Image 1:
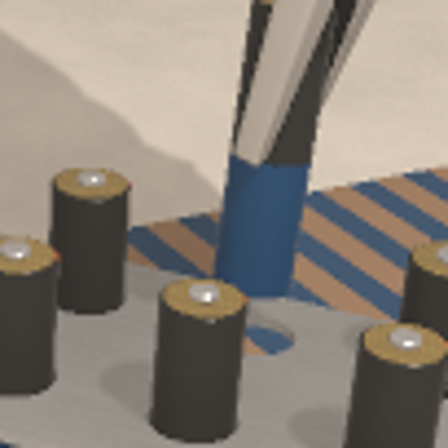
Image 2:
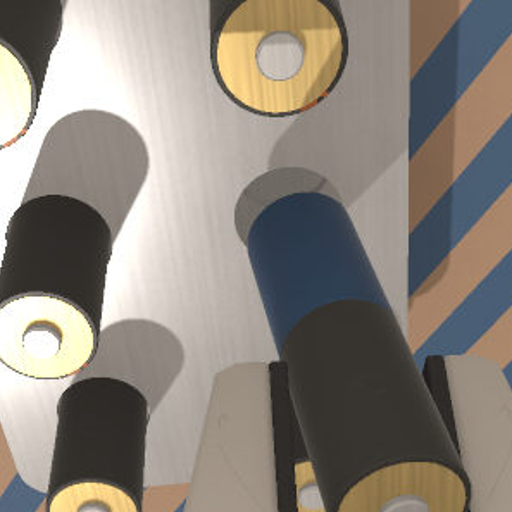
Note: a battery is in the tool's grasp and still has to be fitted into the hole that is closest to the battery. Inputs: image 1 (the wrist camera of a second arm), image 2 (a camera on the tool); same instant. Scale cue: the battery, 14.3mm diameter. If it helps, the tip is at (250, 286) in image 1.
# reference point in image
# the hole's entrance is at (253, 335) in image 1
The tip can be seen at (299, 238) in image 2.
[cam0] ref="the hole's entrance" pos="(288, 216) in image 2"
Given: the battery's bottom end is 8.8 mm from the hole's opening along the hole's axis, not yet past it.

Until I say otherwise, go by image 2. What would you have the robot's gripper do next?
Swing the battery's tail end 7.3° left, pivoting on its tip. Shift the battery 1.1 mm left and 1.7 mm away from the camera. Then slide it straight in.
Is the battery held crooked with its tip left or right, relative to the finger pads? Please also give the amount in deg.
Left, 7.4°
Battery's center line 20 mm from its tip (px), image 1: (267, 177)
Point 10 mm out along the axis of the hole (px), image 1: (258, 284)
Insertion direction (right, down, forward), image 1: [-0.06, 0.84, 0.54]
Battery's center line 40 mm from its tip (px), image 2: (375, 441)
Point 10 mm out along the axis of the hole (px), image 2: (293, 255)
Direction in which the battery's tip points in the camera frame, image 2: [-0.14, -0.67, 0.73]
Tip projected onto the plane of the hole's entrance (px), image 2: (294, 204)
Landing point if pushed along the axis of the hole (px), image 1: (245, 330)
